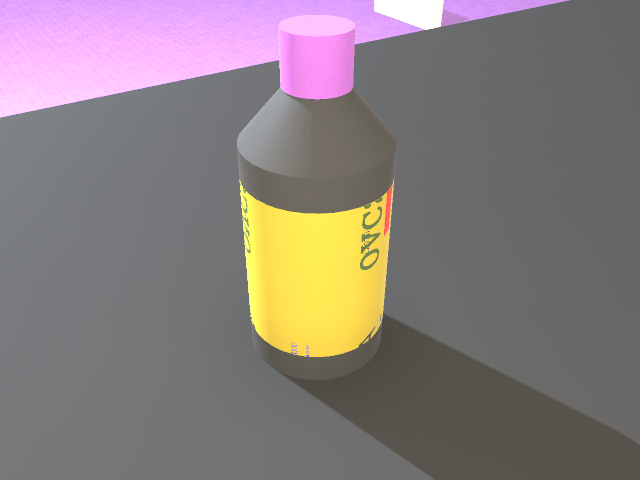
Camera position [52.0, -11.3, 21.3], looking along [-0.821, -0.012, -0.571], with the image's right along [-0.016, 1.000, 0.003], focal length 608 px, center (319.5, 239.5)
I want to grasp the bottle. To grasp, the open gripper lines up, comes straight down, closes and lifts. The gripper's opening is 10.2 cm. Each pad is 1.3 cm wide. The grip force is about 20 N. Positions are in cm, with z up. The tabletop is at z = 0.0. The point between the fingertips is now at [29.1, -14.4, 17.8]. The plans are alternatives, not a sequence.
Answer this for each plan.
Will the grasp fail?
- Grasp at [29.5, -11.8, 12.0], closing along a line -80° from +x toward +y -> No.
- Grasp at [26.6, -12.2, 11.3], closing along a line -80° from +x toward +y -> Yes.
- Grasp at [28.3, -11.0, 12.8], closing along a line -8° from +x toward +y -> No.
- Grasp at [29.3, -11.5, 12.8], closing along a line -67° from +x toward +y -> No.
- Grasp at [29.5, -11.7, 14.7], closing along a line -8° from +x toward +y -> No.
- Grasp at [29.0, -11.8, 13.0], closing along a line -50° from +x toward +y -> No.
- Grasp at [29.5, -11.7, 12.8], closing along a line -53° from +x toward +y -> No.
